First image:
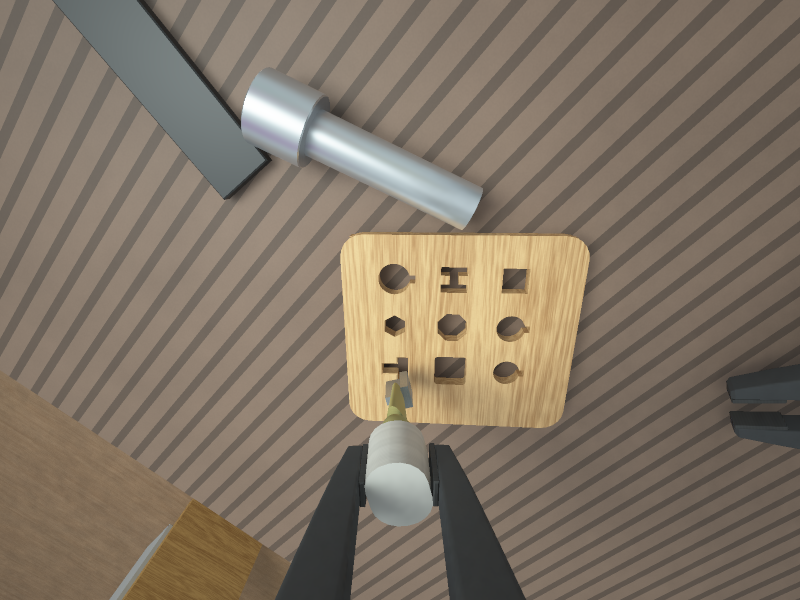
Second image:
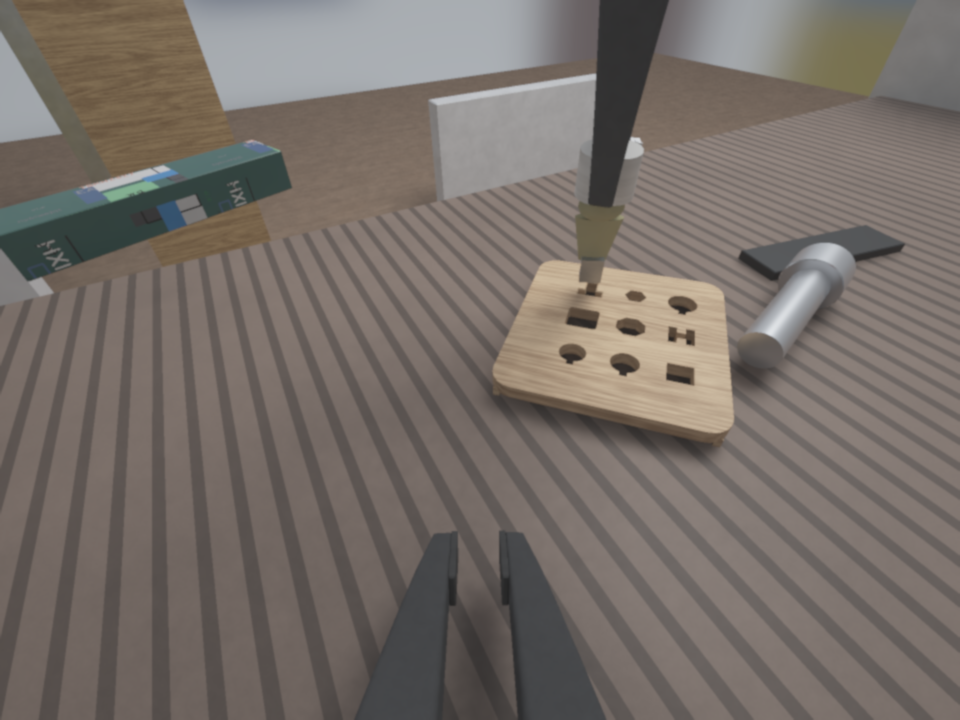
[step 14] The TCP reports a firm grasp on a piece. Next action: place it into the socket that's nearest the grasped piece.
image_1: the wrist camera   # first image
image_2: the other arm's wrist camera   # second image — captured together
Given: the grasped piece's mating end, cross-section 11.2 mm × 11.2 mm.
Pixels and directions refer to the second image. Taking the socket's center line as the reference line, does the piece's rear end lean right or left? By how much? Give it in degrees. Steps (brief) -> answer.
Tip at (588, 276)
30 mm back along its center line: (597, 226)
If it were straight, that would be at (597, 223)
The difference has a component of 0.9 px right
At about 2.12 px/mm, that's 0.9 / 2.12 = 0.4 mm
Its rear end leans asin(0.4 / 30) = 1° that way, so its tip points left
Final answer: Right, 1°
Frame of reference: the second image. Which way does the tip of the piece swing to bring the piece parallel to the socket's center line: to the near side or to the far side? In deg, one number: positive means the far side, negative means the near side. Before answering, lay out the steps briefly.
If it were straight, the piece would be seen about 58° from end-on
It's seen about 54° from end-on
Its rear end leans 58 - 54 = 4° to the near side, so its tip points to the far side
Final answer: -4
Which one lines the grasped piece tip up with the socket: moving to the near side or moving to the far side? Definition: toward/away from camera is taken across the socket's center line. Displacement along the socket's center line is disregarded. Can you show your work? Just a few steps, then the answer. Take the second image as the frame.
The second image: tip at (588, 276), socket at (590, 288)
The first image: tip at (398, 382), socket at (395, 369)
Let g be the gap along the axis, d the offset away from the second image's camera, and s the offset to the right in the second image
s ≈ -2.2 mm
In the second image it looks 6.2 mm out along the axis: 0.84 g + 0.55 d = 6.2
In the first image it looks 2.5 mm across the axis (right is positive): -0.98 d - 0.22 s = 2.5
Solving: g = 8.7 mm, d = -2.1 mm
Final answer: Far side
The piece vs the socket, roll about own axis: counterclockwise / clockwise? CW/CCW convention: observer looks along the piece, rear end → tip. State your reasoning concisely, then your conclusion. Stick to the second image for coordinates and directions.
Across its tip, its midline runs from (578, 276) to (598, 276)
Matched to the socket, that would run from (578, 274) to (598, 278)
So it's rolled about 13° counterclockwise
Final answer: Counterclockwise
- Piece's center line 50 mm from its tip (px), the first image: (398, 457)
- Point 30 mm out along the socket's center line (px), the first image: (389, 405)
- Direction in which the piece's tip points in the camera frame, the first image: [-0.01, -0.33, 0.94]
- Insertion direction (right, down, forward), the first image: [0.07, -0.35, 0.93]
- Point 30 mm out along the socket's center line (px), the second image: (599, 238)
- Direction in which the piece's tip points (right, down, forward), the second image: [0.03, 0.67, 0.74]
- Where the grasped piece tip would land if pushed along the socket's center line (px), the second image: (586, 290)
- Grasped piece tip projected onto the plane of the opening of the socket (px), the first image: (399, 372)
